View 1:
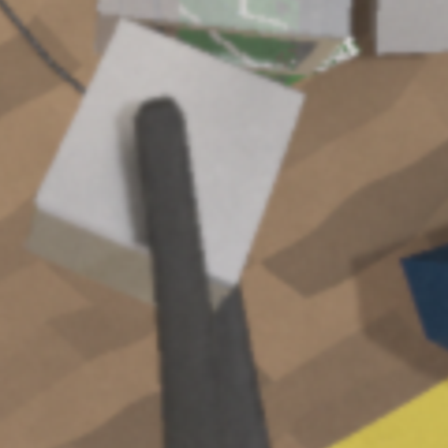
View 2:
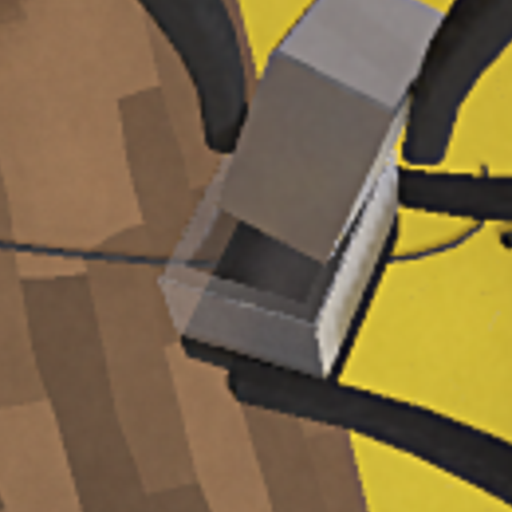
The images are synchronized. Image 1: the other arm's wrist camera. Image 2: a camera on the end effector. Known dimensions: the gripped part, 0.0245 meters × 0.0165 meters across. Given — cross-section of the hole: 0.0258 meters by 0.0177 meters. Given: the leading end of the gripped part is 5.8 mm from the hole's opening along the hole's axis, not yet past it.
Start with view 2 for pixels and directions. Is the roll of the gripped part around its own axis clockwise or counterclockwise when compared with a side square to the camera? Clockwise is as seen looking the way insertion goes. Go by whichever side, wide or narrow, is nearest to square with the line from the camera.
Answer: Clockwise
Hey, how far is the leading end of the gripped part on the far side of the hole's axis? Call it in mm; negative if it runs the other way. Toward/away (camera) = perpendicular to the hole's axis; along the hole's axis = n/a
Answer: -0.6
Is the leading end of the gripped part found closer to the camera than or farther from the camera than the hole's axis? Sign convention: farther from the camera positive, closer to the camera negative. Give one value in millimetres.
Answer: -0.6
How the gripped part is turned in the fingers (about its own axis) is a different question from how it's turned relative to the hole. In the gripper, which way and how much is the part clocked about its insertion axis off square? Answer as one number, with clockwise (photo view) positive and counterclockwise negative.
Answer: 20°
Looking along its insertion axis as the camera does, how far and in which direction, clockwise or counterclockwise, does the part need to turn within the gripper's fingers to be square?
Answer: It needs to turn 20° counterclockwise in the fingers.
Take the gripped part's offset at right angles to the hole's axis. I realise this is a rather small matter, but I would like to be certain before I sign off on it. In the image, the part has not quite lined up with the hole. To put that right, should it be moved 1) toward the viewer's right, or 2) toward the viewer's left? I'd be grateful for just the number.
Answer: 2
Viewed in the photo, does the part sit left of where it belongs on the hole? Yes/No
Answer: No
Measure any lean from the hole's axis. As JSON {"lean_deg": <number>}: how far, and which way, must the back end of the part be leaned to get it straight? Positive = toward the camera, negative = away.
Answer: {"lean_deg": 6}
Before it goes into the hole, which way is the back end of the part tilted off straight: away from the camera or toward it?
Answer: The back end is tilted 6° away from the camera.
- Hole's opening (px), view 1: (212, 47)
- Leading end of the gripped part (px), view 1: (200, 83)
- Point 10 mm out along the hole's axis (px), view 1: (206, 121)
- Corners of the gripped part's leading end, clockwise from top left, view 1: (127, 18), (300, 91), (268, 142), (109, 75)
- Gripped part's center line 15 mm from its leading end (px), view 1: (160, 181)
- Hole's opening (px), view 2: (279, 211)
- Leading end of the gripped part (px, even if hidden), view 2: (304, 185)
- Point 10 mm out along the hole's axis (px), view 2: (270, 168)
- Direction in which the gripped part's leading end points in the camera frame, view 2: [-0.25, 0.72, 0.65]
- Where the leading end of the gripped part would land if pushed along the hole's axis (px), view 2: (308, 209)
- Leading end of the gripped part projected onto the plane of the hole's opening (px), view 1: (204, 39)
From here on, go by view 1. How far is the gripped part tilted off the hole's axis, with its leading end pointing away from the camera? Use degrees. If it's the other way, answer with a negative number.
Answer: 19
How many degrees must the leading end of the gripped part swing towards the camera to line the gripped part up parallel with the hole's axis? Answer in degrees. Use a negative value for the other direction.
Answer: 19
